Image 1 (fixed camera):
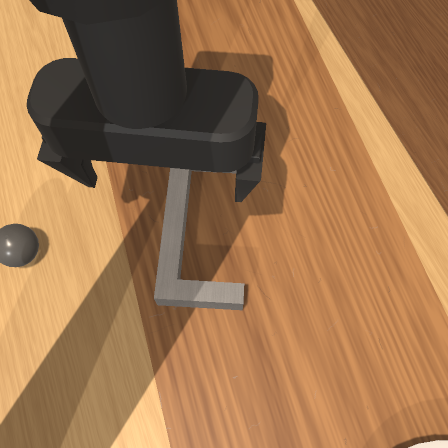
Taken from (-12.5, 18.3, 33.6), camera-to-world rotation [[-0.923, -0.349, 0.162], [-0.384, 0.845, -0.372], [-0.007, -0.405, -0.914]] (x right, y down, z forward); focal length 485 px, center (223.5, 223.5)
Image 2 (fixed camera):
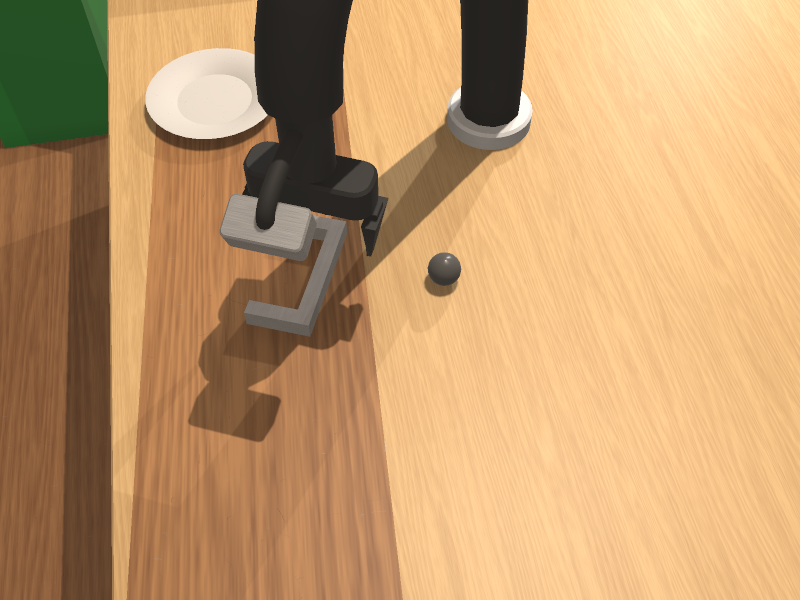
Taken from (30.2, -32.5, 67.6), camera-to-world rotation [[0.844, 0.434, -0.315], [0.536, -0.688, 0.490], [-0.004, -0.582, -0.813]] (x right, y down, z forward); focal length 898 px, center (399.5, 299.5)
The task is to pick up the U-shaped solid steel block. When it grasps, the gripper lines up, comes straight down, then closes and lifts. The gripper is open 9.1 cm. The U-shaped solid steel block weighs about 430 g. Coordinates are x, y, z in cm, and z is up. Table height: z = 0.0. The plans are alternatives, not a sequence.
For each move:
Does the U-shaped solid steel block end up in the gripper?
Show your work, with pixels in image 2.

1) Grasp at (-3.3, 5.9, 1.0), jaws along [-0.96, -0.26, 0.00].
Open fingertips: (274, 265) and (366, 288)
Their height above the table: 1.0 cm
Way in: clear.
The fingers overlap it by 0.8 cm from their tips.
Width at the pads: 1.4 cm
Once gripped, the pads press on it head-on.
Weight: about 430 g
Center of mass: (308, 273), 1.2 cm horizontally from the middle of where it's gripped
The pads can hold that.
Answer: Yes.

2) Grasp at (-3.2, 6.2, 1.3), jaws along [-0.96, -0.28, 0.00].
Open fingertips: (276, 262) and (369, 283)
Their height above the table: 1.3 cm
Way in: clear.
The fingers overlap it by 0.5 cm from their tips.
Width at the pads: 1.4 cm
Once gripped, the pads press on it head-on.
Weight: about 430 g
Center of mass: (308, 273), 1.3 cm horizontally from the middle of where it's gripped
The pads can hold that.
Answer: Yes.
